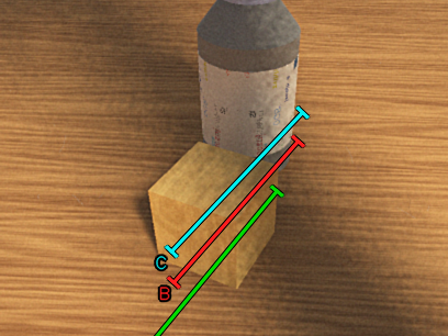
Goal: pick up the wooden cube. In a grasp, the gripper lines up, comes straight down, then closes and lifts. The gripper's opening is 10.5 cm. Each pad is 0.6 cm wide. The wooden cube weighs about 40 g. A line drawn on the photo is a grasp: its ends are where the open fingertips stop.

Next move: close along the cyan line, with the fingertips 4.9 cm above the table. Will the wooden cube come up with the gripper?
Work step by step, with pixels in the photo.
Open fingertips: (171, 251) and (302, 112)
Way in: clear.
Between the pads: nothing. They close 0.8 cm short of it.
Answer: No.
